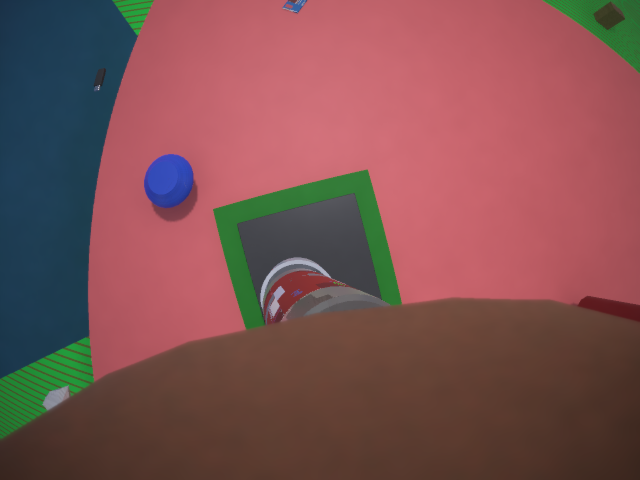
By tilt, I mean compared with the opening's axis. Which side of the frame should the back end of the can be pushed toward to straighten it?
Left
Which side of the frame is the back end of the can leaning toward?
Right
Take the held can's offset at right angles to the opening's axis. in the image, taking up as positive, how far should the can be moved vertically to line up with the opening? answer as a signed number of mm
-2 mm
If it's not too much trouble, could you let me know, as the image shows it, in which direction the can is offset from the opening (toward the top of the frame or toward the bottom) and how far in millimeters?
Toward the top of the frame, 2 mm
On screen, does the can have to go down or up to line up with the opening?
Down
